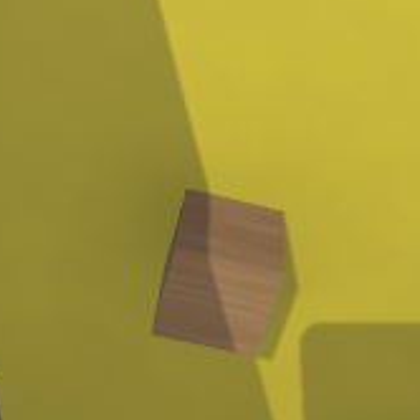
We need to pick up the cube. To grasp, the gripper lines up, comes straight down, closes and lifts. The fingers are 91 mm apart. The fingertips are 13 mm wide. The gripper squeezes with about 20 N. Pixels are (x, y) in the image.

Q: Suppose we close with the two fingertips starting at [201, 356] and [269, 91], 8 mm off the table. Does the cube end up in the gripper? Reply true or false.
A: true
